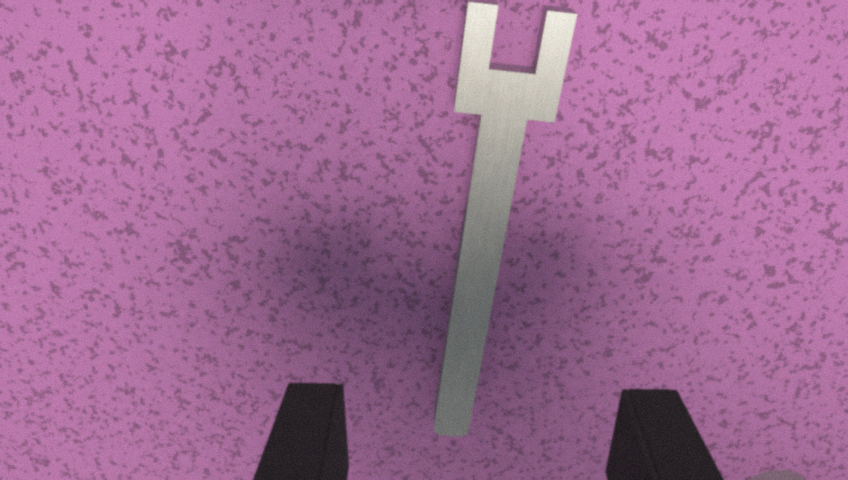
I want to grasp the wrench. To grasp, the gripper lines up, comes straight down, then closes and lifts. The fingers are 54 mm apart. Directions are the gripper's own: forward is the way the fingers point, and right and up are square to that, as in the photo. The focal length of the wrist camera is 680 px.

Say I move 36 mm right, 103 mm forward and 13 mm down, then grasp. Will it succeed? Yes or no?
No

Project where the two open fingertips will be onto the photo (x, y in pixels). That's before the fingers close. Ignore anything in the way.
(487, 234) and (645, 237)

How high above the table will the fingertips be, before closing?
6 mm
